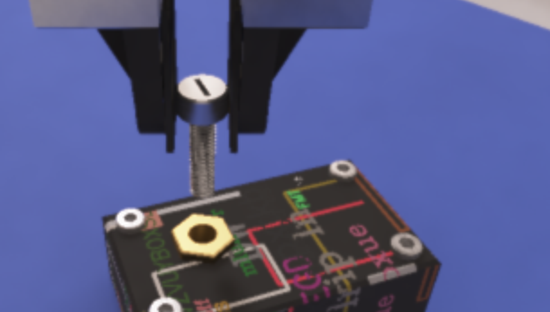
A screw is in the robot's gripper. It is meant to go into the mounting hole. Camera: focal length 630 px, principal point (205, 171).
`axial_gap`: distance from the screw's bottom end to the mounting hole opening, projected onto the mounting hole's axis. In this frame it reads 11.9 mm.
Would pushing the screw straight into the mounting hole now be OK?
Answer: Yes. It's lined up and straight, so push it straight in.
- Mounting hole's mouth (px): (202, 233)
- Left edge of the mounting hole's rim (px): (187, 233)
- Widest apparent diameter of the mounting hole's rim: 30 px
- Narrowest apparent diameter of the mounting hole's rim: 21 px
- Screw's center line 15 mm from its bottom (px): (202, 129)
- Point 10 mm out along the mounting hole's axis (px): (202, 198)
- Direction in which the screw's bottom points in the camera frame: [0.00, 0.78, 0.62]
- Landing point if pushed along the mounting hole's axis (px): (202, 233)
